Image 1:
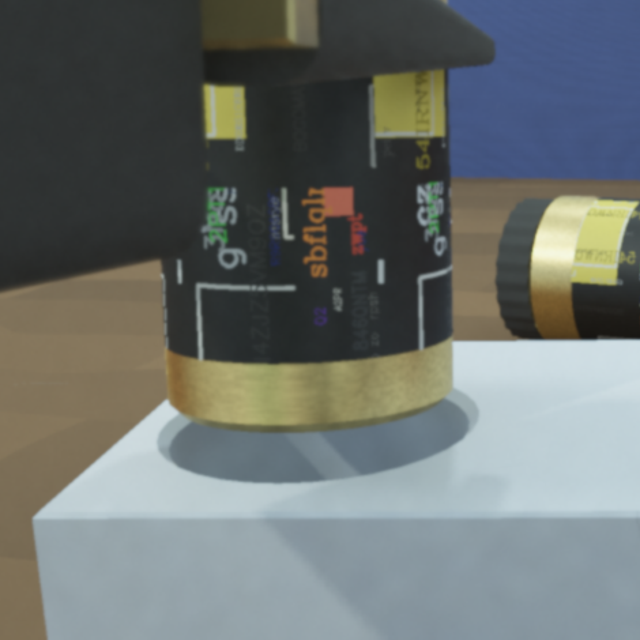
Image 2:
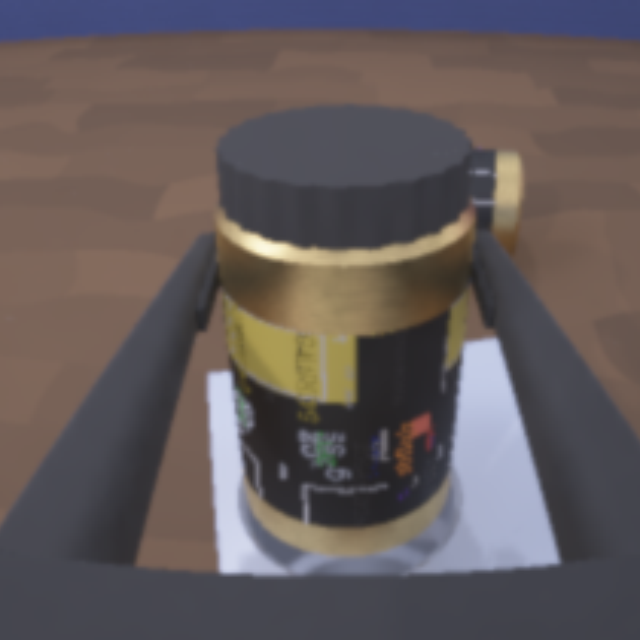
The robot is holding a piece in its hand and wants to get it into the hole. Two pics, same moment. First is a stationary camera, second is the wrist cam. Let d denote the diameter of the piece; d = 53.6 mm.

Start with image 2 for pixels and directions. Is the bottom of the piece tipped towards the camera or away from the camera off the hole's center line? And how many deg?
5° towards
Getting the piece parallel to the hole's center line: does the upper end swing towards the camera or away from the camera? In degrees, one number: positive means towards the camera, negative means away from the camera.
5
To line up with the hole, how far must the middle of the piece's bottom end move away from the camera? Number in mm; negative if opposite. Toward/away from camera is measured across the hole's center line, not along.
0.8
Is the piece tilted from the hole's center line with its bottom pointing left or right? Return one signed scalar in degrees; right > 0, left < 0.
0
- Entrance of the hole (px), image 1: (322, 421)
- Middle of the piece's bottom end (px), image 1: (314, 399)
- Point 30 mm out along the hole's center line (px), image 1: (311, 270)
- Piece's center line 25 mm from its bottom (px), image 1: (310, 270)
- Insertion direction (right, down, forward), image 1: [0.02, 0.98, 0.21]
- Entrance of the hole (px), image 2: (350, 491)
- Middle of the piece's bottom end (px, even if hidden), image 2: (346, 483)
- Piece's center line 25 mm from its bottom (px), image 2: (346, 413)
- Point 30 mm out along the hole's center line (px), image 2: (350, 416)
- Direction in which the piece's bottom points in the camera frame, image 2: [0.01, 0.91, 0.41]
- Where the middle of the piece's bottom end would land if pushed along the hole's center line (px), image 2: (346, 494)
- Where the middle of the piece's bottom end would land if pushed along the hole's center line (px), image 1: (316, 422)
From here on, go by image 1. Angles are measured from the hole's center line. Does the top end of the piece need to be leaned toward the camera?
Yes
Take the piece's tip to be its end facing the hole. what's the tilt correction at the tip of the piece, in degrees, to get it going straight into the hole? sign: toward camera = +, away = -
-5°
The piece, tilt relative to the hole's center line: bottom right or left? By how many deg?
2° left
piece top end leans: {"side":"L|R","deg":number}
{"side":"R","deg":2}
